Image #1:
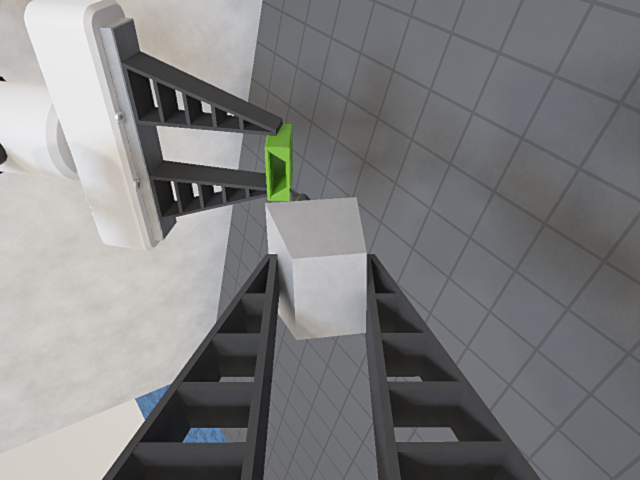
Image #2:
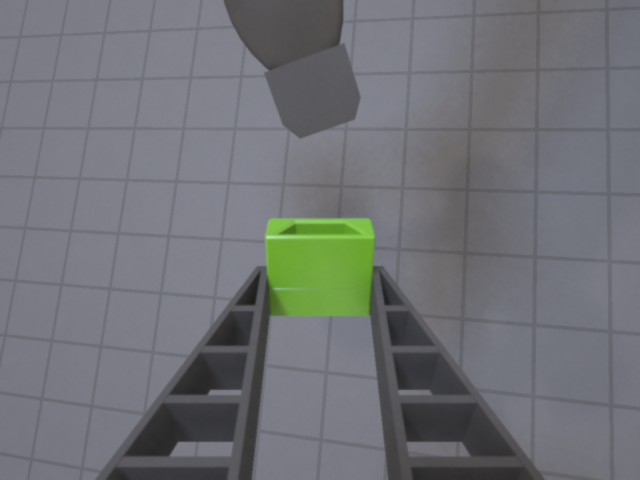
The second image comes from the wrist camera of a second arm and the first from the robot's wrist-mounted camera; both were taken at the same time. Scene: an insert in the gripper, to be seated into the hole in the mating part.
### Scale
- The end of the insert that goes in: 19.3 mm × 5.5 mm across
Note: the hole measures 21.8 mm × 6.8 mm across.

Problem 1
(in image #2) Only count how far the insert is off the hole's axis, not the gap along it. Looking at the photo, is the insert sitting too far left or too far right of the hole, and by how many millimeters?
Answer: Too far right, 1.7 mm

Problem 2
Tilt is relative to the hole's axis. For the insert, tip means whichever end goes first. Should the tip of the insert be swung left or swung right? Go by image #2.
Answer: It should be swung left.

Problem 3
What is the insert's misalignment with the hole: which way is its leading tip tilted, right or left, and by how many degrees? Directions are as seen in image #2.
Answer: Right, 19.0 degrees

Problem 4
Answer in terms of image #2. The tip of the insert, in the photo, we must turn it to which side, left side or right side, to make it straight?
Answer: left

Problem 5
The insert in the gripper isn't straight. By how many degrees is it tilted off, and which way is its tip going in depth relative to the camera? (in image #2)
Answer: 8.6°, tip toward the camera

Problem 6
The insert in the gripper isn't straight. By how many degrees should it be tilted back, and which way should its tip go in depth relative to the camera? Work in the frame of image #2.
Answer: 8.6°, tip away from the camera

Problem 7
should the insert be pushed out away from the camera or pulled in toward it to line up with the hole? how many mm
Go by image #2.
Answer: pulled in toward the camera, 8.6 mm

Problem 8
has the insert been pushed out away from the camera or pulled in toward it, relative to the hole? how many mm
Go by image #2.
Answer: pushed out away from the camera, 8.6 mm

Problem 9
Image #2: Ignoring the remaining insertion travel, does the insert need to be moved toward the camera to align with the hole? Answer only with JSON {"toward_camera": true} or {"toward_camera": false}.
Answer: {"toward_camera": true}
